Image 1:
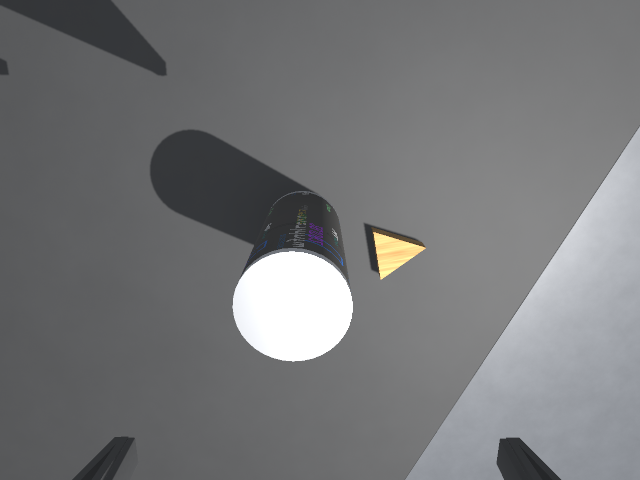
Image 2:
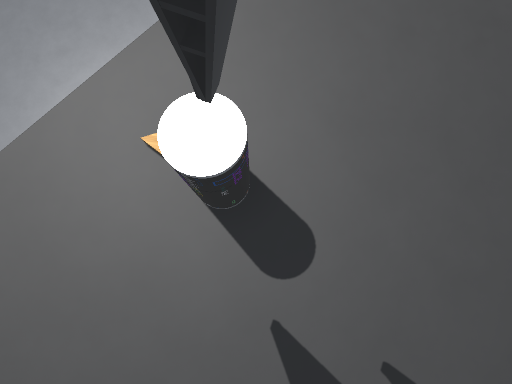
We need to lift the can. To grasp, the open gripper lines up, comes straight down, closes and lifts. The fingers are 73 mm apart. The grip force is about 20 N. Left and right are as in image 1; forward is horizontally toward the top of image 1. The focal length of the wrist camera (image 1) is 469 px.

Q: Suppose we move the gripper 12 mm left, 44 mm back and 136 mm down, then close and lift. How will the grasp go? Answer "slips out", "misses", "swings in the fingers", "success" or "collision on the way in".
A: slips out

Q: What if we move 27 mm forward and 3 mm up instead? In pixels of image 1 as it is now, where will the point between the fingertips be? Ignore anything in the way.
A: (317, 340)

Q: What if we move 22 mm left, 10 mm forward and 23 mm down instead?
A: (228, 347)

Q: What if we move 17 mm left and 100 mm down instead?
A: (276, 273)

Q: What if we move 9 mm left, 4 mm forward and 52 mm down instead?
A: (289, 315)

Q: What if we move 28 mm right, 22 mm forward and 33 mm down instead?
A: (427, 286)
